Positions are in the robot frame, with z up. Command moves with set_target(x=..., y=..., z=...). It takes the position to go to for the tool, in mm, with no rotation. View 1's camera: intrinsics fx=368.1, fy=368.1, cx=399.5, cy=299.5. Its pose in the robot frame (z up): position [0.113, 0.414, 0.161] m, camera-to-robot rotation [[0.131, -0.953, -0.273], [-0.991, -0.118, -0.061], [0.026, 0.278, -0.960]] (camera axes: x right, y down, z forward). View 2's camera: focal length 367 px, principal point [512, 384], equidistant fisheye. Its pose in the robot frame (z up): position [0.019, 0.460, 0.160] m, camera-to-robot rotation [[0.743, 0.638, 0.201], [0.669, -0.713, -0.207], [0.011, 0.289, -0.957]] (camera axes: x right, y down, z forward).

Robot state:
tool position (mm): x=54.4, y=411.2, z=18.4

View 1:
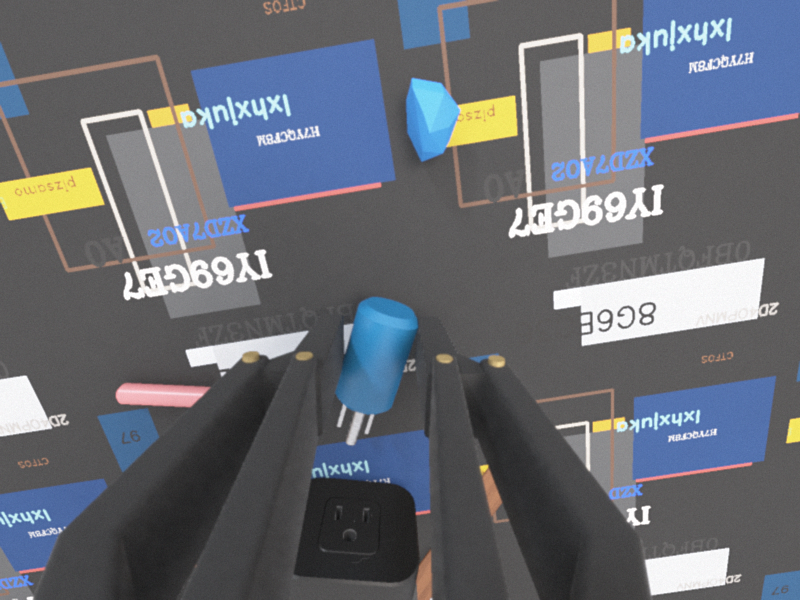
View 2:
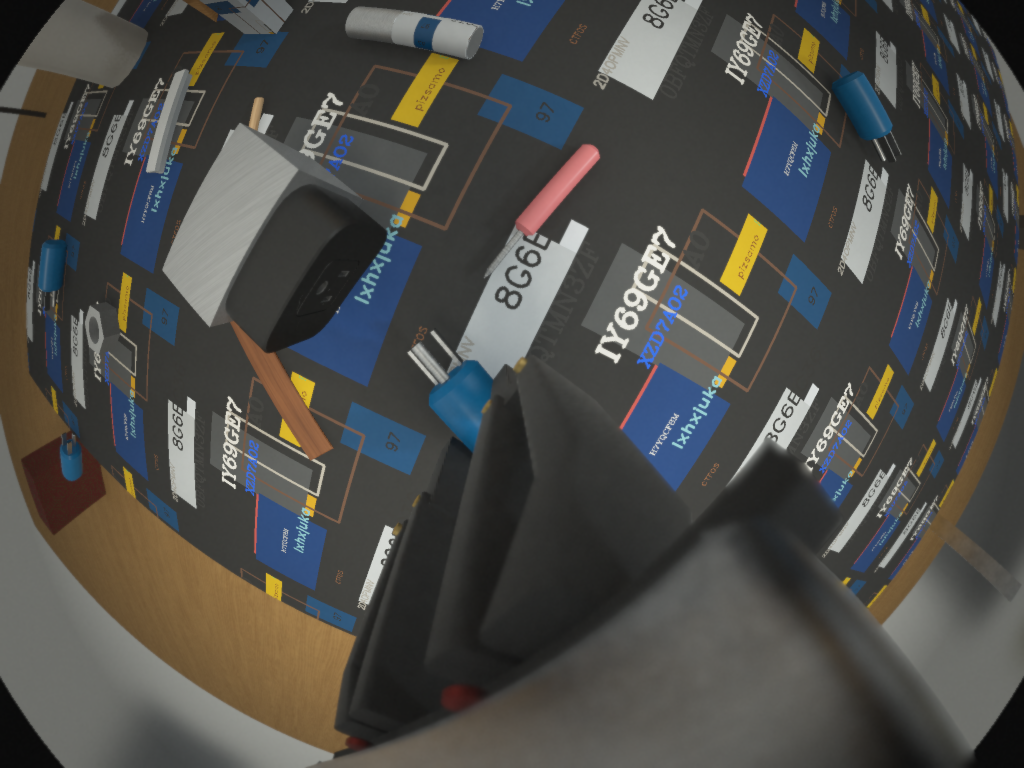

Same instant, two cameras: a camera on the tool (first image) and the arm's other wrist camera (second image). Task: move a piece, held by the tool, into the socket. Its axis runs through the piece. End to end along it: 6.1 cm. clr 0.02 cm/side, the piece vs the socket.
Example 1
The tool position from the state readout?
x=54.4, y=411.2, z=18.4
